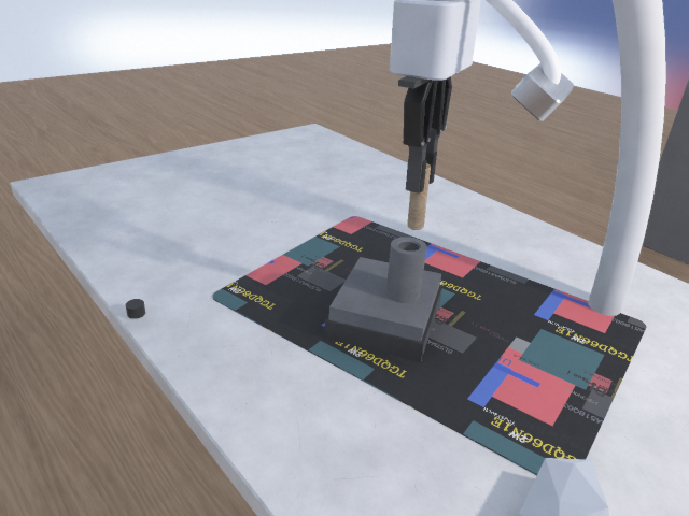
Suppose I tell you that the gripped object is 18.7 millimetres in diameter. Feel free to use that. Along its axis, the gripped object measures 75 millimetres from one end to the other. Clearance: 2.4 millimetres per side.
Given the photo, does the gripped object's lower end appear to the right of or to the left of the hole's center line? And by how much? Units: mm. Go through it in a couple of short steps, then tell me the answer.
Lower end at x=415, y=226, hole at x=408, y=245
Gap along the axis ≈ 25.8 mm
Pushed straight in, it lands at x=412, y=246
Its miss has a component of 4.2 px to the right
Scale that way ≈ 0.88 px/mm
Offset = 4.2 / 0.88 = 4.8 mm
Answer: 4.8 mm right
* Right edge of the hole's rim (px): x=419, y=246
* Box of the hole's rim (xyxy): [398, 240, 419, 250]
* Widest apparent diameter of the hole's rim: 21 px
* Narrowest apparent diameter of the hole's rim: 10 px
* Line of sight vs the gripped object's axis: 58°
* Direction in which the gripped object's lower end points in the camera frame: [-0.01, 0.81, 0.58]
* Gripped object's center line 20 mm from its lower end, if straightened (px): x=417, y=209
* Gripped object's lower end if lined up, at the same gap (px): x=411, y=225
